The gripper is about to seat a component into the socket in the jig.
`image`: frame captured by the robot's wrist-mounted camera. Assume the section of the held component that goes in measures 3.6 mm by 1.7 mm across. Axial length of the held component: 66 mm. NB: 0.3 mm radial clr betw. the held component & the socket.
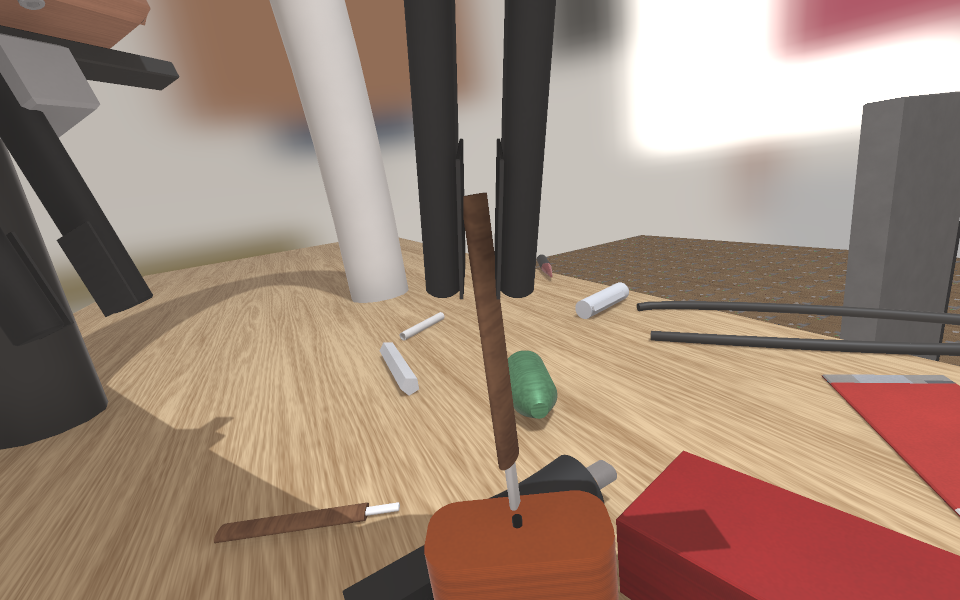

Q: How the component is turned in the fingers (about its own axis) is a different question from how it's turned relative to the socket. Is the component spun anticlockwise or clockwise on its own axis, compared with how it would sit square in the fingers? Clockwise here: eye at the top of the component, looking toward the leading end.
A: clockwise

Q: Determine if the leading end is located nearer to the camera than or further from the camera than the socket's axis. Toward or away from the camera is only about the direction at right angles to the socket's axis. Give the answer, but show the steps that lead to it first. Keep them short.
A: Leading end at (515, 504), socket at (517, 520)
Gap along the axis ≈ 2.8 mm
Pushed straight in, it lands at (516, 515)
Its miss has a component of 5.5 px further from the camera
Scale that way ≈ 3.49 px/mm
Offset = 5.5 / 3.49 = 1.6 mm
Final answer: further

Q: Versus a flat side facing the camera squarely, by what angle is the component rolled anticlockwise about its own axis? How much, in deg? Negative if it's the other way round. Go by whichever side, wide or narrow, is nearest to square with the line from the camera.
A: -23

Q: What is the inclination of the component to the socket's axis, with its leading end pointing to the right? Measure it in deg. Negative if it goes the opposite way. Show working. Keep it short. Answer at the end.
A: Leading end at (515, 504)
50 mm back along its center line: (485, 282)
If it were straight, that would be at (485, 282)
The difference has a component of 0.0 px to the left
At about 5.37 px/mm, that's 0.0 / 5.37 = 0.0 mm
Its top leans asin(0.0 / 50) = 0° that way
Final answer: 0

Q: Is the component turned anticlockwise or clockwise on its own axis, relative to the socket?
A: clockwise

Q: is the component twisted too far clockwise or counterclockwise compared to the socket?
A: clockwise
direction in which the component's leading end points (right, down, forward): [0.13, 0.95, 0.27]
